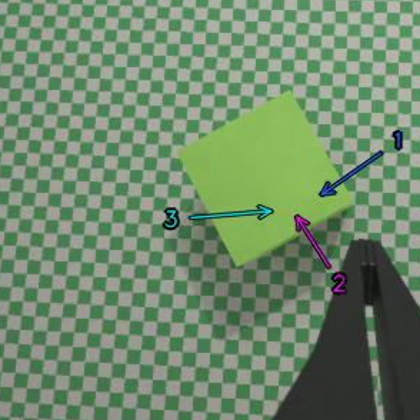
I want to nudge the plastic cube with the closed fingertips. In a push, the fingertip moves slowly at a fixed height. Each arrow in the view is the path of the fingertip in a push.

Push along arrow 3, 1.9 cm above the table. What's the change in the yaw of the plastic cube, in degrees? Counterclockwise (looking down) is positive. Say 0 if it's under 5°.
18
